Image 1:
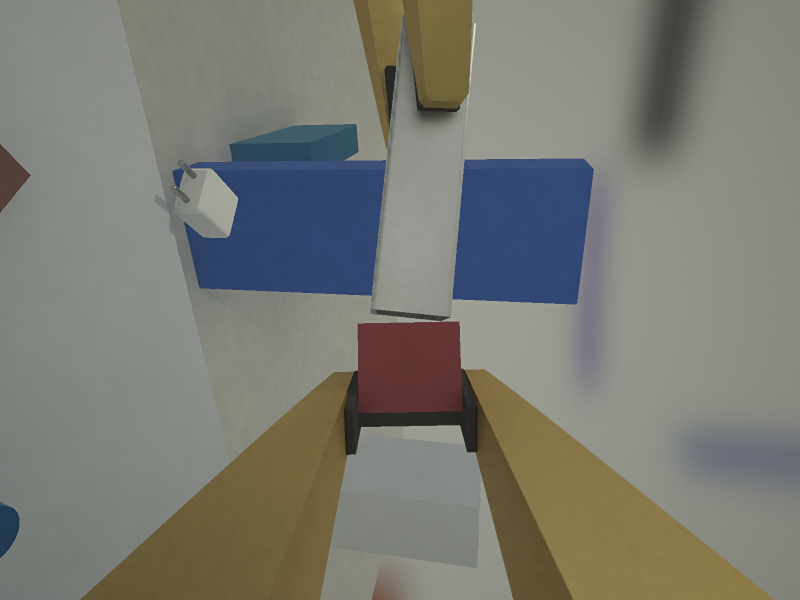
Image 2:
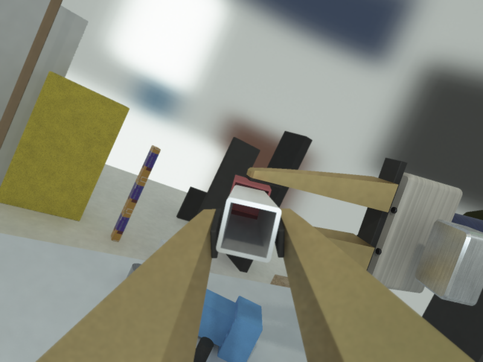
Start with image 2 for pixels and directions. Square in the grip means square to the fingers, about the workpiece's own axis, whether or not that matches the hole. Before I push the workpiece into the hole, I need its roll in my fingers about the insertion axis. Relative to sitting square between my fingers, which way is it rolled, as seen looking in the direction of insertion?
Clockwise
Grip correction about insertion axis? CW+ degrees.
-13.3°
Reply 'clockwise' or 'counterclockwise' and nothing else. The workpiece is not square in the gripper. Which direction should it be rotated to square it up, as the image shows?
counterclockwise
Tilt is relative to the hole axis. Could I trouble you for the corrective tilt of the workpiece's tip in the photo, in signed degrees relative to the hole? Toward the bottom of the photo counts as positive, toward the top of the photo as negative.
-7.0°
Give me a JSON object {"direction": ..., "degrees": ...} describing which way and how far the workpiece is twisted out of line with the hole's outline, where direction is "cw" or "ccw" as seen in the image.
{"direction": "ccw", "degrees": 3.5}
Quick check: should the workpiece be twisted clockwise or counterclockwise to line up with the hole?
clockwise
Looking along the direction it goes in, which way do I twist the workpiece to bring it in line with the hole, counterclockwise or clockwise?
Twist it 3.5° clockwise.
